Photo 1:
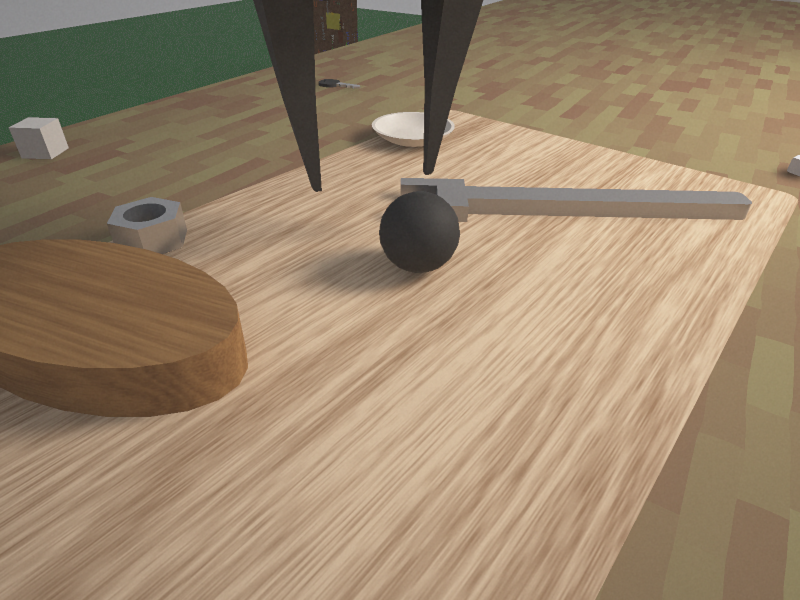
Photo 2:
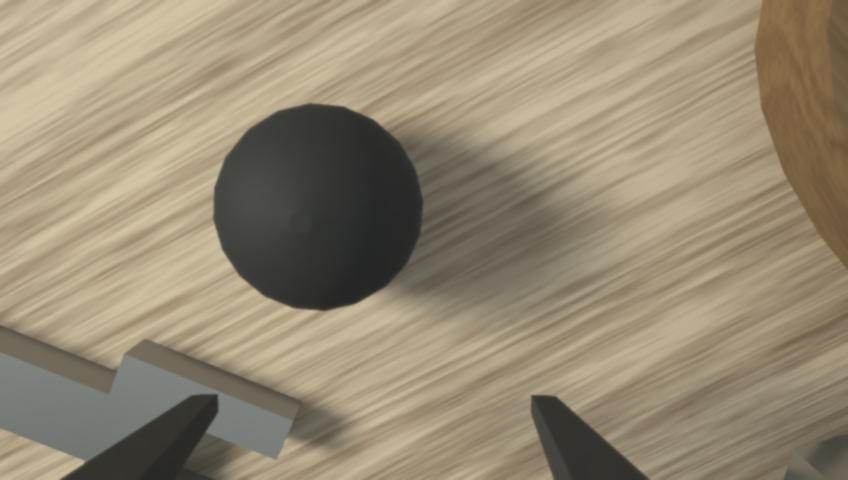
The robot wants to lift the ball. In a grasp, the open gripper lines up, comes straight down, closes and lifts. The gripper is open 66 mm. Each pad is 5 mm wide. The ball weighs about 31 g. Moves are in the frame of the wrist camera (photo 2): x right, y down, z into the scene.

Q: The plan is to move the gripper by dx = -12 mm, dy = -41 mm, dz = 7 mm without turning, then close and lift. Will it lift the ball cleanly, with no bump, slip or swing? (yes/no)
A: yes

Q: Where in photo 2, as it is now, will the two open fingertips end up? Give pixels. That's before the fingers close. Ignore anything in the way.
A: (173, 209) and (469, 210)

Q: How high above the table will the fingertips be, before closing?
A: 25 mm
